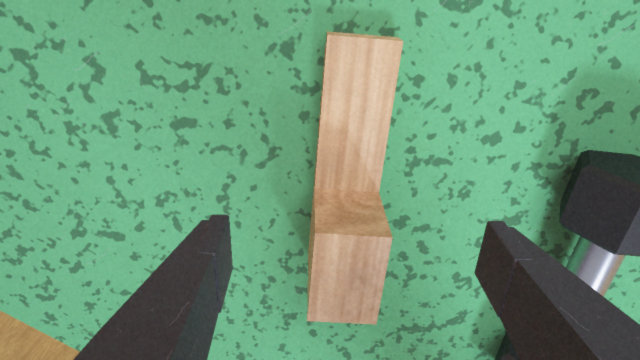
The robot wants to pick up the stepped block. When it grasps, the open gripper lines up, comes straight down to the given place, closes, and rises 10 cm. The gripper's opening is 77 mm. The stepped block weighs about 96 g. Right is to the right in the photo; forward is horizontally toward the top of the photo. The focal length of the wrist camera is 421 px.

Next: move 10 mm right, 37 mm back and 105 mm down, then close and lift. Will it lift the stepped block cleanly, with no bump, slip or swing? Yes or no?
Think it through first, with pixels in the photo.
Open fingertips: (287, 189) and (421, 193)
Their height above the table: 13 mm
Way in: clear.
The fingers overlap it by 46 mm from their tips.
Width at the pads: 37 mm
Once gripped, the pads press on it head-on.
Weight: about 96 g
Center of mass: (346, 215), 8 mm horizontally from the middle of where it's gripped
The pads can hold that.
Answer: Yes

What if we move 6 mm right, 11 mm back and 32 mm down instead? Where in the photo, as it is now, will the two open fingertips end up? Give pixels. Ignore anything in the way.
(264, 217) and (461, 221)

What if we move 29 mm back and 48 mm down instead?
(256, 234) and (430, 238)

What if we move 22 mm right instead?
(302, 241) and (549, 247)

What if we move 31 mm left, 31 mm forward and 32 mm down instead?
(149, 112) and (374, 119)
